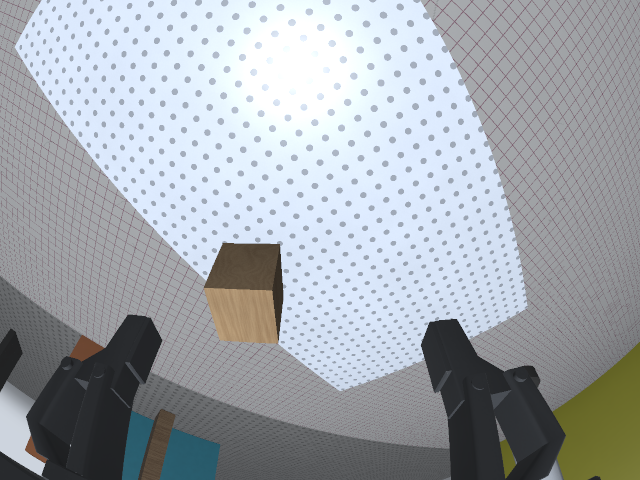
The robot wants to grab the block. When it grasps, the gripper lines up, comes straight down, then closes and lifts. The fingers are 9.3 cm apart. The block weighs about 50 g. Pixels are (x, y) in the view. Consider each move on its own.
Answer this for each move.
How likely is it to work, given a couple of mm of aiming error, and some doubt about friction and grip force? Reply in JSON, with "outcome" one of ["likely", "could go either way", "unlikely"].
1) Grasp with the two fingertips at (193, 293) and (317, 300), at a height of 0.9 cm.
{"outcome": "likely"}
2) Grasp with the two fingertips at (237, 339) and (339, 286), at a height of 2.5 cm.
{"outcome": "unlikely"}
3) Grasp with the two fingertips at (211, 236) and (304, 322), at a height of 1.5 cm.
{"outcome": "could go either way"}
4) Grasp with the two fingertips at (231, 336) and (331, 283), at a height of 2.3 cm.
{"outcome": "unlikely"}
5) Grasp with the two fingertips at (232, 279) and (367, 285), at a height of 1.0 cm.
{"outcome": "unlikely"}
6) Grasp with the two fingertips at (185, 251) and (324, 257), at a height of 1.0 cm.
{"outcome": "likely"}
